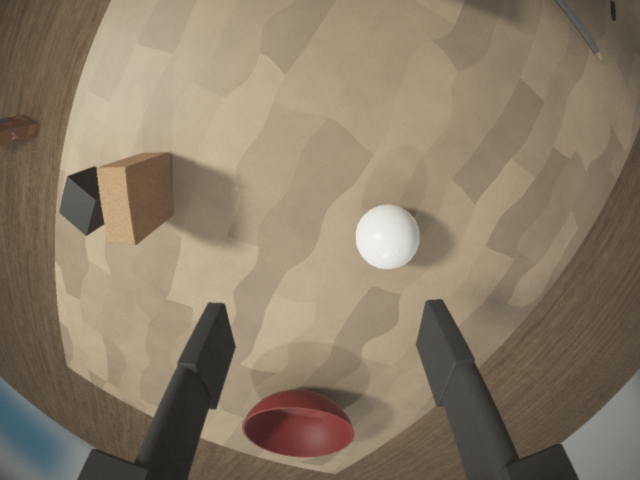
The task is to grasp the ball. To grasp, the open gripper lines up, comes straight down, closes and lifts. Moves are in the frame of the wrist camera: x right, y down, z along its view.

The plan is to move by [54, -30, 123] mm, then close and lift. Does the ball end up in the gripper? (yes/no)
yes

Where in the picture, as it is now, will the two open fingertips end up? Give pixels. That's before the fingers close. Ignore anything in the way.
[341, 246] and [432, 245]

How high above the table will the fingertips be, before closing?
29 mm

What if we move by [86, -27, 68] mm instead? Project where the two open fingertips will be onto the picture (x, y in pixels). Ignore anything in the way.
[398, 253] and [500, 250]

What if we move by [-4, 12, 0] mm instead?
[225, 352] and [410, 351]

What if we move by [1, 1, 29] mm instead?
[250, 312] and [404, 310]

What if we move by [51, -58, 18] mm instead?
[351, 192] and [499, 195]
